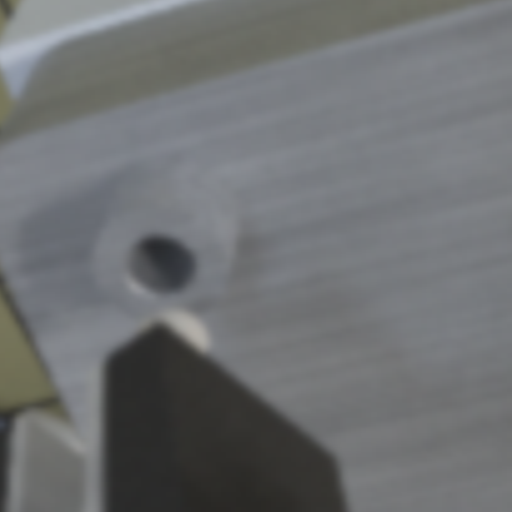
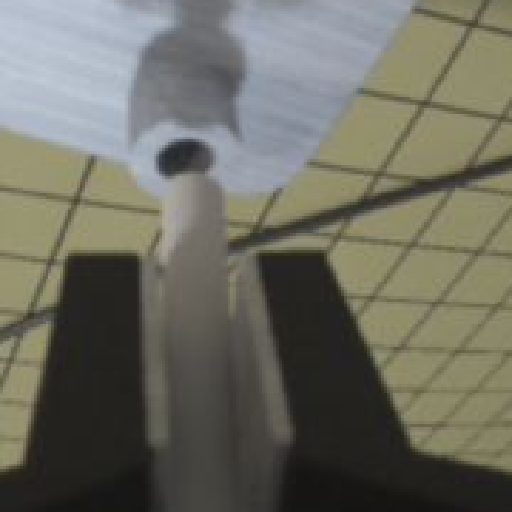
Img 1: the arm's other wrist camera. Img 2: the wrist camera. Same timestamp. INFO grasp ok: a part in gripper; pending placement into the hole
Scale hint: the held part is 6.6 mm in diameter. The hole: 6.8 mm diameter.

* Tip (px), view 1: (172, 340)
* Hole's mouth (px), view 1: (160, 266)
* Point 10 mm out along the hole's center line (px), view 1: (145, 320)
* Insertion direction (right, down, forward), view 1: [0.16, -0.47, 0.87]
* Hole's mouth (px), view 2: (186, 161)
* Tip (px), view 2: (192, 194)
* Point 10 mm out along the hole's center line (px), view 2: (191, 224)
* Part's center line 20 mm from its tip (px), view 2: (196, 346)
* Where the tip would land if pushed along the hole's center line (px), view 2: (187, 139)
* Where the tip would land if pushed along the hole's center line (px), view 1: (184, 291)
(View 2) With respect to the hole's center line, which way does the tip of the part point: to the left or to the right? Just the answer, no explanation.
Right
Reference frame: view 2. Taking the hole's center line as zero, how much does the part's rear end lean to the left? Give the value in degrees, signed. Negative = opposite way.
2
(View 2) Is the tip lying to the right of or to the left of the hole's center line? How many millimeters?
0 mm
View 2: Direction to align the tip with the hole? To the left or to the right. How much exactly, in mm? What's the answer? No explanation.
0 mm
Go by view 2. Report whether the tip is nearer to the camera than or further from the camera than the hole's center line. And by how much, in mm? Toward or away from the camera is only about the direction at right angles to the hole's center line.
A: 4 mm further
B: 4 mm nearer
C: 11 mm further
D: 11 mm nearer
B
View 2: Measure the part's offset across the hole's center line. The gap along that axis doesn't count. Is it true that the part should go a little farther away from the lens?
Yes
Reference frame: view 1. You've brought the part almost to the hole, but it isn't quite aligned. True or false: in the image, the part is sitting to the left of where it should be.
False
